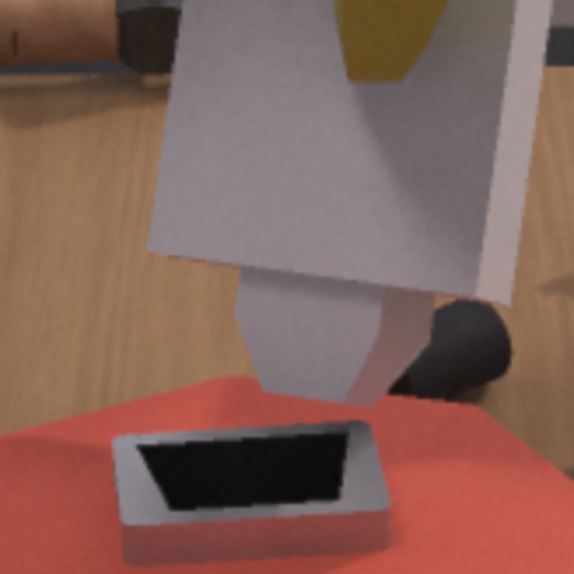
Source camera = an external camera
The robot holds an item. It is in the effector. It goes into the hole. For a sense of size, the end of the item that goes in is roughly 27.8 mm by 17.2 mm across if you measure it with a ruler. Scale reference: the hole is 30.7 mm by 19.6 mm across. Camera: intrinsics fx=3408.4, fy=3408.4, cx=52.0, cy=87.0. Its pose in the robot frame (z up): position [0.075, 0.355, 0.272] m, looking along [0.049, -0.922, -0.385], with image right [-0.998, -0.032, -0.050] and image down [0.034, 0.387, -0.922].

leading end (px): (311, 398)
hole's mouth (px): (248, 471)
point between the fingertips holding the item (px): (352, 4)
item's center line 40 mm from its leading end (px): (350, 124)
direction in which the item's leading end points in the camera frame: [-0.15, 0.99, -0.07]
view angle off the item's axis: 89°
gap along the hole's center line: 2.5 mm
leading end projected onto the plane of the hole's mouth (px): (312, 413)
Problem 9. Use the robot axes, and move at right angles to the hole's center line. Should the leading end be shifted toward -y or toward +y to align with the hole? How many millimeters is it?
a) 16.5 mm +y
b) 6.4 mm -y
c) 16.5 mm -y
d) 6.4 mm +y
a
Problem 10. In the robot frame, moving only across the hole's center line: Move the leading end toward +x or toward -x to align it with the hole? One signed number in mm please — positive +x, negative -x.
9.5
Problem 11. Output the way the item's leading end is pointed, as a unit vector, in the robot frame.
[0.18, 0.45, -0.88]
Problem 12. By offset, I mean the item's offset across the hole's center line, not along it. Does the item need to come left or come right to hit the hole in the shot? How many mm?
Left, 9.2 mm
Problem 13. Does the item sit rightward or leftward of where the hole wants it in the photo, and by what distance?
Rightward, 9.2 mm
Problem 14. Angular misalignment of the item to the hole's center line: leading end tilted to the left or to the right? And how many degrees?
left, 10°
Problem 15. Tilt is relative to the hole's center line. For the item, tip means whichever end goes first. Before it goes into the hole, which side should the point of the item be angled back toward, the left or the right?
It should be angled back toward the right.
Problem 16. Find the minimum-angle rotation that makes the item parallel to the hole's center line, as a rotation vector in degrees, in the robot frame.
[-27, 11, 0]
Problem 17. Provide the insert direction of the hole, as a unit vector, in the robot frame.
[0.00, 0.00, -1.00]
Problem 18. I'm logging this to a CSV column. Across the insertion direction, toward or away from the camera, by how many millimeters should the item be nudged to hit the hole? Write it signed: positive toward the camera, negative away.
16.6
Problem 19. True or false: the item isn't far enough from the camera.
False
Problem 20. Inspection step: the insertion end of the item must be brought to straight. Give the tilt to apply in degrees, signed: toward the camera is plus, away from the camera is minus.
-27°
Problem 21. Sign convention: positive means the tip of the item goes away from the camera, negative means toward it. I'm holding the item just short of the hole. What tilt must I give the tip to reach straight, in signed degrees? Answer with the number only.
27
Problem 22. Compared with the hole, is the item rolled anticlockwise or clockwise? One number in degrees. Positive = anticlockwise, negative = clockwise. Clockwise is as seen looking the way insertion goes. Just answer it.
-24
